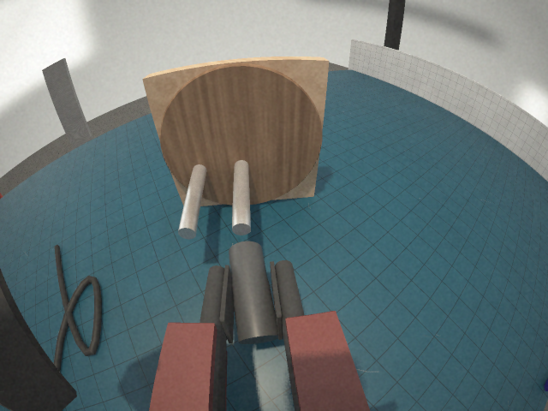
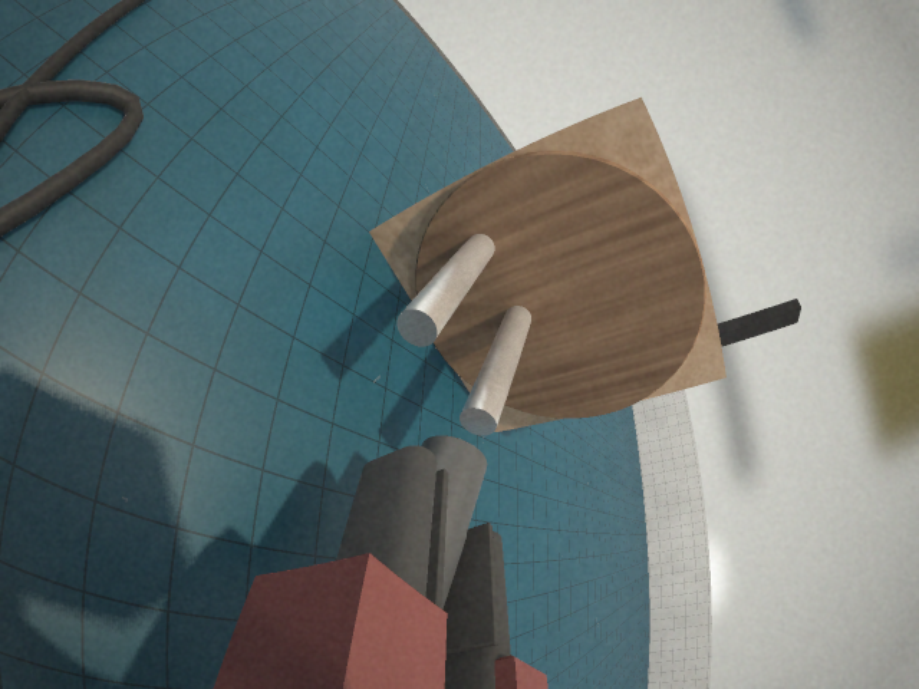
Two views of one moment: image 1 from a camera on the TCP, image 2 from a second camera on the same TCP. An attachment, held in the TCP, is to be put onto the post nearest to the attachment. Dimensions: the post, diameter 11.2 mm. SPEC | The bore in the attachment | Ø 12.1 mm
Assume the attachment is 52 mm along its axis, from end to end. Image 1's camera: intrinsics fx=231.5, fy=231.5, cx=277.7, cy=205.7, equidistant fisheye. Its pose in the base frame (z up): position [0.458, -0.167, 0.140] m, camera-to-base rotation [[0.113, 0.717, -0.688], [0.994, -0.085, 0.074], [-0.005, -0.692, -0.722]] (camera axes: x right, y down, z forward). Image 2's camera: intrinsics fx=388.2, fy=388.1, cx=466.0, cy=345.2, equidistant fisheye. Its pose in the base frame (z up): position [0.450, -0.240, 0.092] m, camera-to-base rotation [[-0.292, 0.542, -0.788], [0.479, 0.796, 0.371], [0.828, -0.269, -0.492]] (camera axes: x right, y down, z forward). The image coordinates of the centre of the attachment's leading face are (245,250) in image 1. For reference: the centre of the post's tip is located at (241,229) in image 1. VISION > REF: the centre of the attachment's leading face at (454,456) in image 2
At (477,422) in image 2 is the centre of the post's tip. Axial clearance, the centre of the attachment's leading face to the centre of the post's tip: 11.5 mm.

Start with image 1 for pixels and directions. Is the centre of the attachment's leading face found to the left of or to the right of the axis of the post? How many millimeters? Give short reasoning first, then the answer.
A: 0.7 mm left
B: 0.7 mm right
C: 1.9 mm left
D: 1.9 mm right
Leading end at (245,250), post at (241,229)
Gap along the axis ≈ 11.5 mm
Pushed straight on, it lands at (244,234)
Its miss has a component of 3.2 px to the right
Scale that way ≈ 1.68 px/mm
Offset = 3.2 / 1.68 = 1.9 mm
Final answer: D

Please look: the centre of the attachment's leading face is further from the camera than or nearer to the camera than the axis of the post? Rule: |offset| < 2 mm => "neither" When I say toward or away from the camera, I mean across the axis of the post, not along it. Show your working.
Image 1: leading end at (245,250), post at (241,229)
Image 2: leading end at (454,456), post at (477,422)
Let g be the gap along the axis, d the offset away from image 1's camera, and s the offset to the right in image 1
s ≈ 1.9 mm
In image 1 it looks 12.0 mm out along the axis: 0.78 g + 0.62 d - 0.01 s = 12.0
In image 2 it looks -2.6 mm across the axis (right is positive): -0.79 d + 0.61 s = -2.6
Solving: g = 11.6 mm, d = 4.8 mm
Final answer: Further
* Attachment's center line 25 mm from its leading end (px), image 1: (251,290)
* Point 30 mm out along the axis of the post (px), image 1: (242,275)
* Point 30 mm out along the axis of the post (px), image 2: (443,506)
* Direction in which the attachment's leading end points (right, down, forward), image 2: [0.27, -0.61, 0.74]
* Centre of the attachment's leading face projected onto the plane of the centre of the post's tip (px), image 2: (466,428)

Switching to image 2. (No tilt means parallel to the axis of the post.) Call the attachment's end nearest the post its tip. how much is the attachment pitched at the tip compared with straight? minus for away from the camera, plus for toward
+4°
